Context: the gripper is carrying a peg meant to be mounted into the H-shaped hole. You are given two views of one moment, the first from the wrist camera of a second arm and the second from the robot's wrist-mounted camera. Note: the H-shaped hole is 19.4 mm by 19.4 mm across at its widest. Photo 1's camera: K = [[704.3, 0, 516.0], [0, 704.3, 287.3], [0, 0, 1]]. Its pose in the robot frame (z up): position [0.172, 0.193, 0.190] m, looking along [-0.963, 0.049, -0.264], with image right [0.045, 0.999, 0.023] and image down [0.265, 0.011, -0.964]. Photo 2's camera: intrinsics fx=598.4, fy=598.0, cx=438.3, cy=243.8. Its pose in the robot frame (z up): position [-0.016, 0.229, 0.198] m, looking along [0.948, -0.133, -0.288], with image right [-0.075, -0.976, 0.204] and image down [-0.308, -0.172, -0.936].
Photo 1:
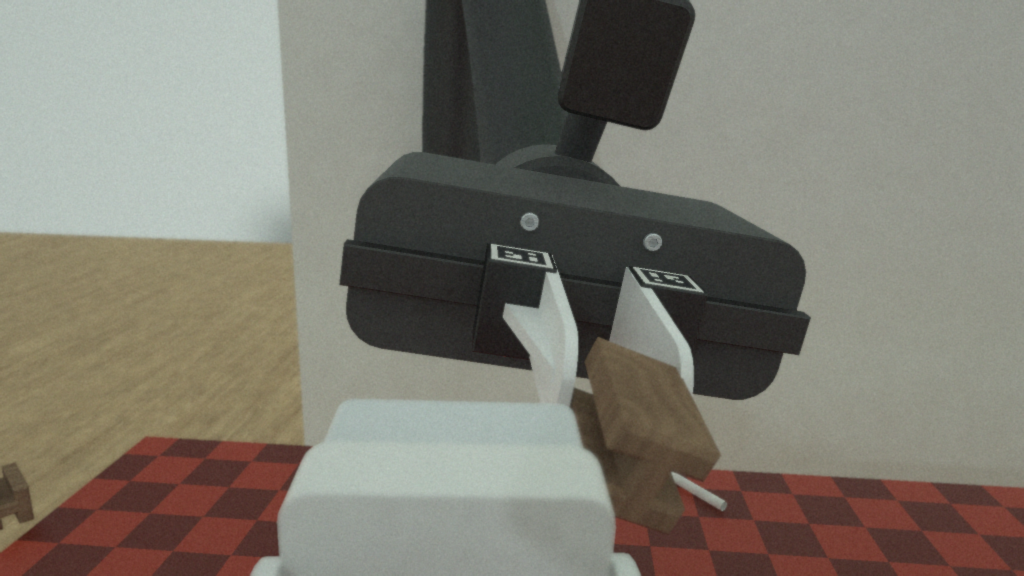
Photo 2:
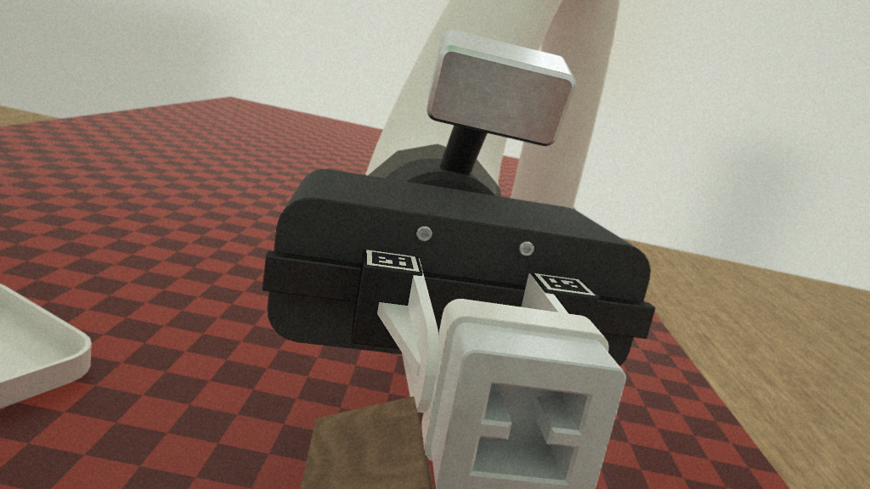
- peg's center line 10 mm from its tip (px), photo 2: (375, 479)
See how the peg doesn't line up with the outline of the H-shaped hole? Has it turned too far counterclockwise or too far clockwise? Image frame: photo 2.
counterclockwise
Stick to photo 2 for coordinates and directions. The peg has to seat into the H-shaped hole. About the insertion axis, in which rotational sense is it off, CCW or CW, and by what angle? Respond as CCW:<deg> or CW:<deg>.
CCW:21
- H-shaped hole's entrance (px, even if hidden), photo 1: (454, 501)
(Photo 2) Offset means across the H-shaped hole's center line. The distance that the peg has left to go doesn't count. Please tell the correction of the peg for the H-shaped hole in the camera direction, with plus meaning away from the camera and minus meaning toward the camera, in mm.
+9.1 mm
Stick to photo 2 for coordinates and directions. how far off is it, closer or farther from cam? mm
closer, 9.1 mm
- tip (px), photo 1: (648, 484)
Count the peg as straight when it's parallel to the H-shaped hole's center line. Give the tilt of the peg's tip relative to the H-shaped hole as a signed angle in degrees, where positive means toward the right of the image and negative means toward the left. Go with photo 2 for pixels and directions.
-2°
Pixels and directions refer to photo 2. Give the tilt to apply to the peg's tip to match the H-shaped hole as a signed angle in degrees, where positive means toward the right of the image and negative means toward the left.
+2°
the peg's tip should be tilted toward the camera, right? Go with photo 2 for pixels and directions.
yes
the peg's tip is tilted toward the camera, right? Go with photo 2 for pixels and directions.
no
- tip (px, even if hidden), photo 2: (375, 448)
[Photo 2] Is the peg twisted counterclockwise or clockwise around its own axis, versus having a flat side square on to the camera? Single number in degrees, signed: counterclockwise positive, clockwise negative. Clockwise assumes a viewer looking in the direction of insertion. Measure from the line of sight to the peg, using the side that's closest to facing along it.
13
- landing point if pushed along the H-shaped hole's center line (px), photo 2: (376, 425)
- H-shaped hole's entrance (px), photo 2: (530, 435)
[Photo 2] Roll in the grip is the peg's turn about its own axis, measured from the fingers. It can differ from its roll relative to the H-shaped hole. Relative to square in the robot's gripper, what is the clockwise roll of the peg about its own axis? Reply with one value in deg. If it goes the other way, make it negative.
-14
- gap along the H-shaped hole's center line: 7.5 mm
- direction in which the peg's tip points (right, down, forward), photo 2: [-0.10, -0.18, 0.98]
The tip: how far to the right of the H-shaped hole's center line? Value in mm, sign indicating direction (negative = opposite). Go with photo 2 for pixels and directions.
-28.8
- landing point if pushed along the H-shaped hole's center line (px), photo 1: (659, 513)
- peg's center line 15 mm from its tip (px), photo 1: (630, 429)
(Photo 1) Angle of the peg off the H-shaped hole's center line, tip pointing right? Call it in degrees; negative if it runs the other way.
-1
